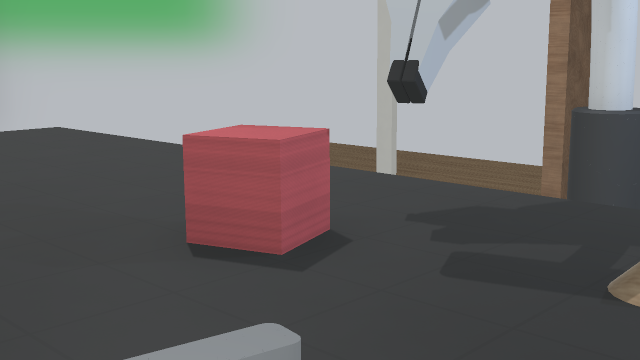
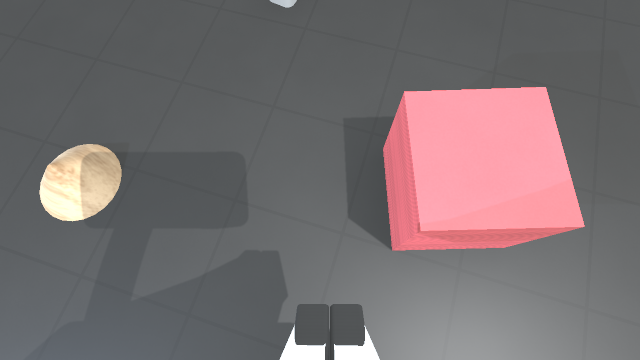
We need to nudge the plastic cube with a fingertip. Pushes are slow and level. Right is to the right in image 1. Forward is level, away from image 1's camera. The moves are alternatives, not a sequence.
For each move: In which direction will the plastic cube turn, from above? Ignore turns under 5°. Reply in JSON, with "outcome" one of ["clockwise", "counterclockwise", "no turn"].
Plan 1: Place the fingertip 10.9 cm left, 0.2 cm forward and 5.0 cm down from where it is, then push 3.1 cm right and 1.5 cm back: {"outcome": "clockwise"}
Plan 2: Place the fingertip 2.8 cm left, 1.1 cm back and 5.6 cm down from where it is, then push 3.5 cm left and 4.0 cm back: {"outcome": "clockwise"}
